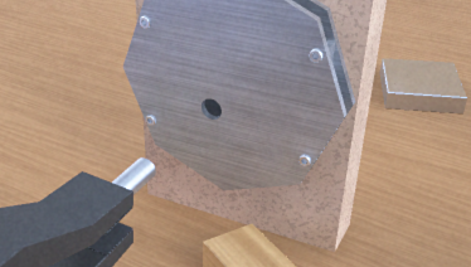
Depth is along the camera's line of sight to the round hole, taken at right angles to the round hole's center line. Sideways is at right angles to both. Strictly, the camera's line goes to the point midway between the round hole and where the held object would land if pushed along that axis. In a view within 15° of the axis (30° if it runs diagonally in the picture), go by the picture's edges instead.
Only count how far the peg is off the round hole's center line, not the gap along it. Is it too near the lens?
Yes
